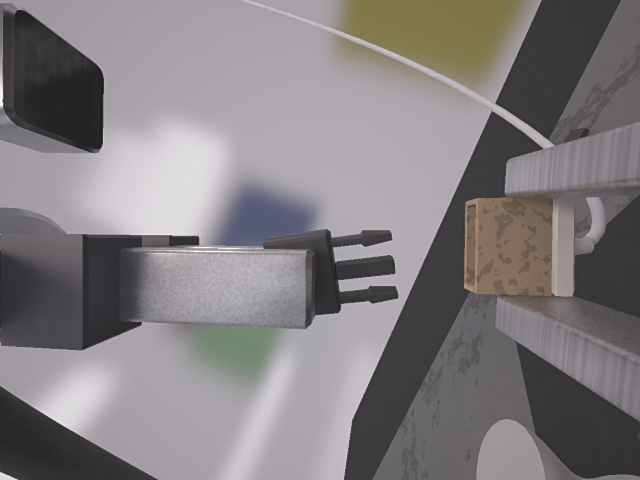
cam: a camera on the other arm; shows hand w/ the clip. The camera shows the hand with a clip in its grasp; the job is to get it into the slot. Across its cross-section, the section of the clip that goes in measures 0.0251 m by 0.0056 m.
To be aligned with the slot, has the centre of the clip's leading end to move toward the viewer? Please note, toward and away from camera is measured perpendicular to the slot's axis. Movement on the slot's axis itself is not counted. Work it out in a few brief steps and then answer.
Tip at [394, 264], slot at [470, 245]
Gap along the axis ≈ 23.5 mm
Pushed straight in, it lands at [468, 265]
Its miss has a component of 3.1 px away from the viewer
Scale that way ≈ 1.33 px/mm
Offset = 3.1 / 1.33 = 2.3 mm
=> Yes
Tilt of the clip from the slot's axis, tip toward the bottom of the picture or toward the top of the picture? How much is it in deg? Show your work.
Tip at [394, 264]
20 mm back along its center line: [334, 270]
If it were straight, that would be at [334, 263]
The difference has a component of 8.0 px toward the bottom of the picture
At about 2.92 px/mm, that's 8.0 / 2.92 = 2.7 mm
Its back end leans asin(2.7 / 20) = 8° that way, so its tip points toward the top of the picture
=> 8 degrees up
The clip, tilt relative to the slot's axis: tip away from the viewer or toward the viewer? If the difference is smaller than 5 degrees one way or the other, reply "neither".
neither
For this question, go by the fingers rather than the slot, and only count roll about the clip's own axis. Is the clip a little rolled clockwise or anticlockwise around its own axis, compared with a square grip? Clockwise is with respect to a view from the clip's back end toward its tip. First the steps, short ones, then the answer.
Across its tip, its midline runs from [390, 231] to [397, 295]
Square in the fingers, that would run from [389, 230] to [398, 297]
So it's rolled about 12° clockwise
=> Clockwise
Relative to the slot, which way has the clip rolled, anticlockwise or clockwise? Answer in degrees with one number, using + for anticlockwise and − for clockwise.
-12
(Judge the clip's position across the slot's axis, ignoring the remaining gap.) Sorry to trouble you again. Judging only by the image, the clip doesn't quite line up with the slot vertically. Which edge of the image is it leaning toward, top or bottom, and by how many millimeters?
Bottom, 6.4 mm
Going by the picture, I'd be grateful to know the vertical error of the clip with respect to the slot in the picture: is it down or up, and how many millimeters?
Down, 6.4 mm
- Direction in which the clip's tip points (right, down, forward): [0.98, -0.13, -0.14]
